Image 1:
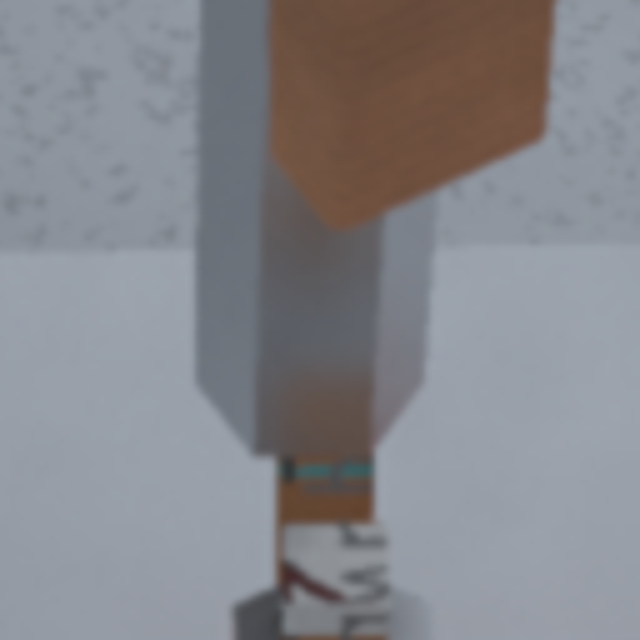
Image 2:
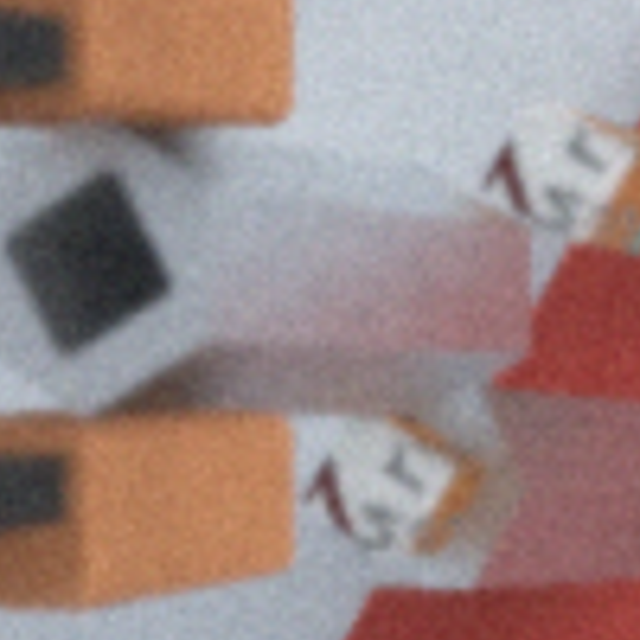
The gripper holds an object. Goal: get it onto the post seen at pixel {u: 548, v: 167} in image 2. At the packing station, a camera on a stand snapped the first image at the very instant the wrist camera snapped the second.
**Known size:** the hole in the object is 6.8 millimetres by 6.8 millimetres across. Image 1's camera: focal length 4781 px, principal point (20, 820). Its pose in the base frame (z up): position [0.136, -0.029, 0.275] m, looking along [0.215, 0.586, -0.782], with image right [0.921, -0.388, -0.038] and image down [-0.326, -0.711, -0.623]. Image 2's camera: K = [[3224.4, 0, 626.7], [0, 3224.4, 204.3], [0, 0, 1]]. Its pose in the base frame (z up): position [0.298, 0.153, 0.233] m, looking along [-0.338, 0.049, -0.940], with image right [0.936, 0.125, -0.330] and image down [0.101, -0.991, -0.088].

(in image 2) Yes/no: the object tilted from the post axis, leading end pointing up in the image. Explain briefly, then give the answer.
Leading end at (432, 291)
30 mm back along its center line: (199, 272)
If it were straight, that would be at (197, 253)
The difference has a component of 18.2 px down in the image
At about 20.29 px/mm, that's 18.2 / 20.29 = 0.9 mm
Its back end leans asin(0.9 / 30) = 2° that way, so its leading end points up in the image
Answer: yes

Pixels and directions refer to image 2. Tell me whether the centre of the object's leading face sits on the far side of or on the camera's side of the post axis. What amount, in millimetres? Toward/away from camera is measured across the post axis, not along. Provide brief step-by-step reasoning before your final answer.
Image 2: leading end at (432, 291), post at (548, 167)
Image 1: leading end at (309, 385), post at (327, 306)
Let g be the gap along the axis, d the offset away from image 2's camera, and s the offset downward in image 2
s ≈ 8.5 mm
In image 2 it looks 4.5 mm out along the axis: 0.37 g + 0.93 d - 0.06 s = 4.5
In image 1 it looks -4.9 mm out along the axis: 0.7 g - 0.25 d - 0.67 s = -4.9
Solving: g = 2.7 mm, d = 4.3 mm
Answer: far side, 4.3 mm

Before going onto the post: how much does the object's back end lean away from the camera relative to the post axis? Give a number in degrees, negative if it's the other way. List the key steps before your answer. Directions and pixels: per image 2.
If it were straight, the object would be seen about 23° from end-on
It's seen about 23° from end-on
Its back end leans 23 - 23 = 0°
Answer: 0

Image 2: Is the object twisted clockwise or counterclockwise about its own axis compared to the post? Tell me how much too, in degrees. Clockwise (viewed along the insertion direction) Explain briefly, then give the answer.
Across its leading end, its midline runs from (385, 200) to (481, 384)
Matched to the post, that would run from (349, 238) to (517, 345)
So it's rolled about 30° clockwise
Answer: clockwise, 30°
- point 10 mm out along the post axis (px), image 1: (329, 192)
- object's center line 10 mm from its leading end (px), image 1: (313, 272)
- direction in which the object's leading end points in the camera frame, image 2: [0.33, 0.06, 0.94]
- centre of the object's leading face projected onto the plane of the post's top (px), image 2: (450, 294)
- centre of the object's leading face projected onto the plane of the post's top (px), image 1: (308, 415)
